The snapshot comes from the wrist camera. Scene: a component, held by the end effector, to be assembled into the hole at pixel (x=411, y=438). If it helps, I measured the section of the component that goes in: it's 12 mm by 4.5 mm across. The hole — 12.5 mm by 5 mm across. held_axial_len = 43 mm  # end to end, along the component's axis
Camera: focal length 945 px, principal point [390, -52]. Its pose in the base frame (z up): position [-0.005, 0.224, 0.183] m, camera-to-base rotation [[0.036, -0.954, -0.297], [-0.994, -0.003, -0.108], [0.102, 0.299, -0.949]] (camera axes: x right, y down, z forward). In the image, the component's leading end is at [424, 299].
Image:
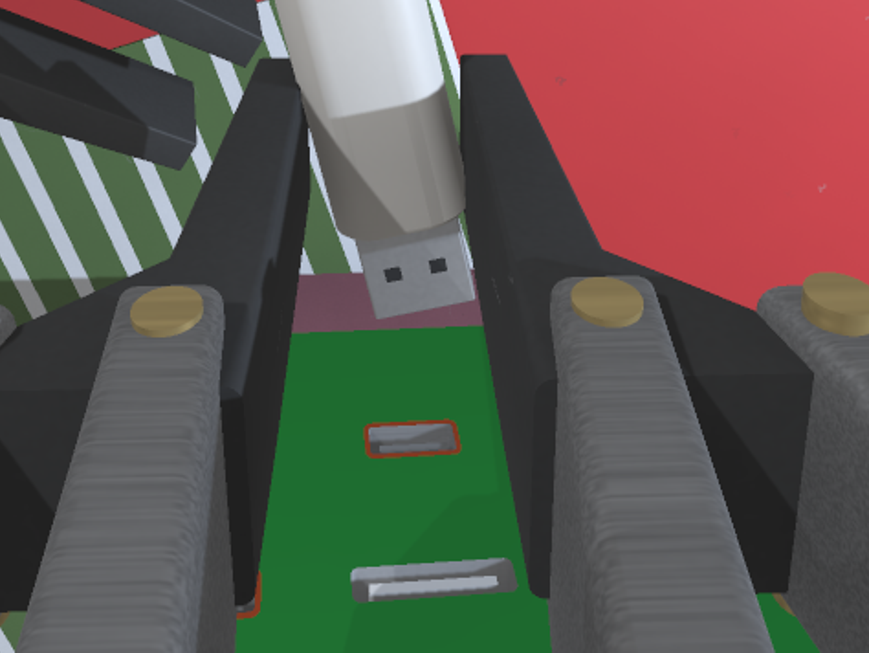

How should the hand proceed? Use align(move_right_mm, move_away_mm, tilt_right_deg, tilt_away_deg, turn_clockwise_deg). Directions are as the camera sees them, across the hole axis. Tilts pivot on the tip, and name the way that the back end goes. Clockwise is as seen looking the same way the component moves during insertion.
align(-0.7, 15.8, 15, 0, -5)
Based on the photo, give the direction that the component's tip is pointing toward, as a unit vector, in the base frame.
[-0.97, -0.25, 0.04]
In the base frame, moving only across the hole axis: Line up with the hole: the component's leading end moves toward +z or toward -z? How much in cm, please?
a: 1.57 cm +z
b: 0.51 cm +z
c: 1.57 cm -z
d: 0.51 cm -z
c
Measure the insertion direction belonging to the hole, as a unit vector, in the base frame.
[-1.00, 0.00, 0.00]
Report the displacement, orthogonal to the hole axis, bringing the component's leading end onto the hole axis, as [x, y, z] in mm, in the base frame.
[0.0, -1.9, -15.7]
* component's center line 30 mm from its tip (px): [368, 72]
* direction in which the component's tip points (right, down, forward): [0.22, 0.94, 0.27]
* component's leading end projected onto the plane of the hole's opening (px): [412, 534]
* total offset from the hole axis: 1.58 cm
